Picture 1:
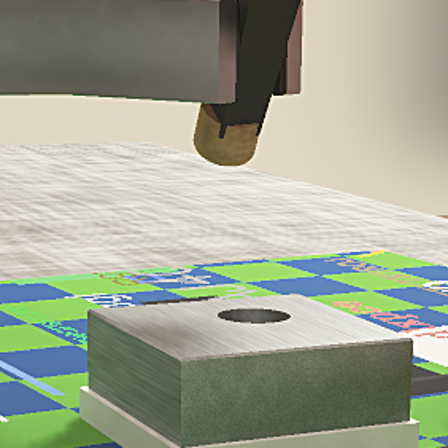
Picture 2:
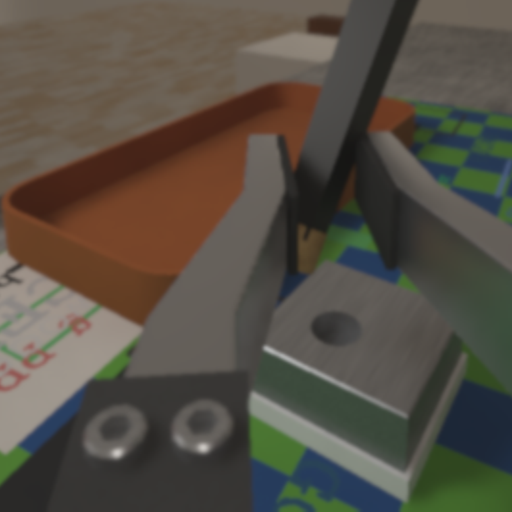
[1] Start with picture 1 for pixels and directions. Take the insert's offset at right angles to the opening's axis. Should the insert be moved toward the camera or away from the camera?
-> toward the camera
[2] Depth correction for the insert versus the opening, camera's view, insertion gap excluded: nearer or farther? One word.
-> nearer
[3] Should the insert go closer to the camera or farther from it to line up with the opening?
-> Closer
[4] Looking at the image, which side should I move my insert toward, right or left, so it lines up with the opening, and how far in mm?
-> Right, 6.4 mm
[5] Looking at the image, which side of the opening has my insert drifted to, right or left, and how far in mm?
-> Left, 6.4 mm
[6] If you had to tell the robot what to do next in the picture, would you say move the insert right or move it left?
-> I'd say move it right.
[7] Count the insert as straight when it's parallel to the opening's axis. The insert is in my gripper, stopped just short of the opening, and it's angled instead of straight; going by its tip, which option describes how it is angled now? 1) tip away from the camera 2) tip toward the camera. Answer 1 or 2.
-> 1
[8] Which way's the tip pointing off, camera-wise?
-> Away from the camera.
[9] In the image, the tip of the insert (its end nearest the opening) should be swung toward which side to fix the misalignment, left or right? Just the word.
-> right
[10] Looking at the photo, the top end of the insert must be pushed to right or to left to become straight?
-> left
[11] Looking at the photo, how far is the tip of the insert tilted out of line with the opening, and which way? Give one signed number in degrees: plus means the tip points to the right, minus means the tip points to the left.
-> -10°
